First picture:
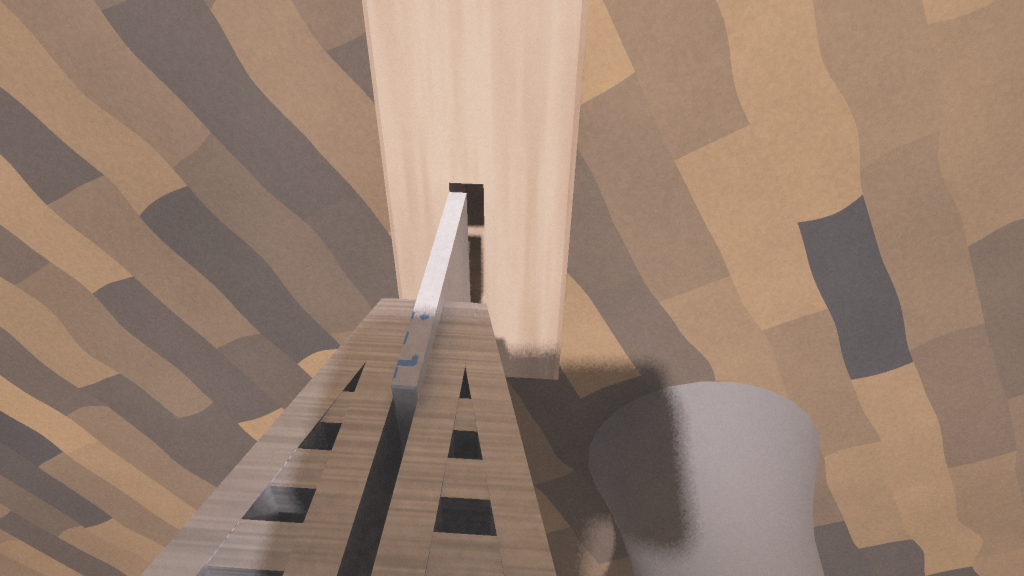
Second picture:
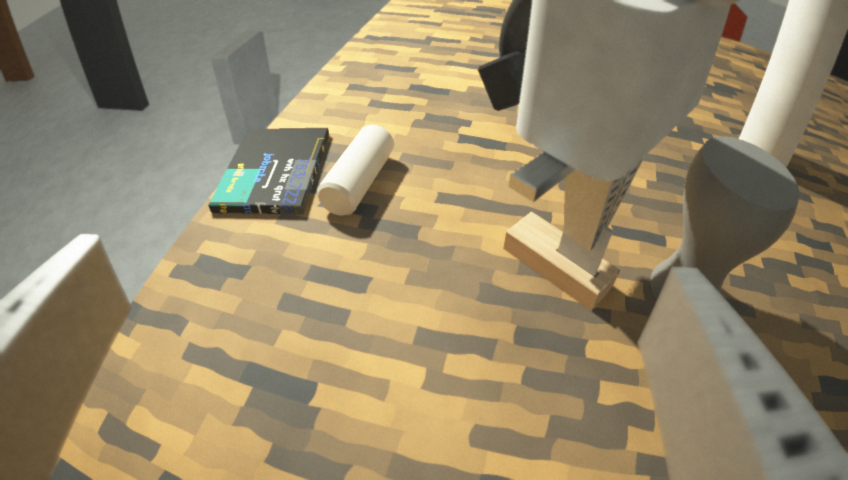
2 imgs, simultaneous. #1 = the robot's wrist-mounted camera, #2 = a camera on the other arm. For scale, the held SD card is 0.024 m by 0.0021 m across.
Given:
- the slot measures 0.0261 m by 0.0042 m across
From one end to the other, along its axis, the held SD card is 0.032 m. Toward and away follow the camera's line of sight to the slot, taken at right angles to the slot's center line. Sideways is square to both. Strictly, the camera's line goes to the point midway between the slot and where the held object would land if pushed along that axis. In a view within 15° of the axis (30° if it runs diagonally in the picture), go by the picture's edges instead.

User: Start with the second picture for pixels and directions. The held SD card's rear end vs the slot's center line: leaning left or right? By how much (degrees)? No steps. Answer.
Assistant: 0.0°
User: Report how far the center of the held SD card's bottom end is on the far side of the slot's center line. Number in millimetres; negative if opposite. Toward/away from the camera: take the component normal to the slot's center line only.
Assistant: -1.0
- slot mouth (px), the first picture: [469, 271]
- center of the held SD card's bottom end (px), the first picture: [461, 271]
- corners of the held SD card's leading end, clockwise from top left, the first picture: [449, 191], [466, 192], [472, 339], [457, 338]
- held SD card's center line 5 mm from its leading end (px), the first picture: [456, 295]
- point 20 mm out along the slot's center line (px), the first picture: [446, 381]
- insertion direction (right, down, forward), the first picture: [0.06, -0.61, 0.79]
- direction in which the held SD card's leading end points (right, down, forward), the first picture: [0.06, -0.61, 0.79]
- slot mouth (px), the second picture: [577, 261]
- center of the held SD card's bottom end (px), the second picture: [576, 262]
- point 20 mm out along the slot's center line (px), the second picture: [586, 234]
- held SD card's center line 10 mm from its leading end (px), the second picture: [581, 249]
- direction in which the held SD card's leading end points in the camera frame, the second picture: [0.00, 0.69, 0.73]
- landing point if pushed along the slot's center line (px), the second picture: [576, 262]
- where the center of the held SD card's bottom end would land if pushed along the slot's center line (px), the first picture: [461, 271]
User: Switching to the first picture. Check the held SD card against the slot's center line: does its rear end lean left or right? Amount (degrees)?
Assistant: 0.0°
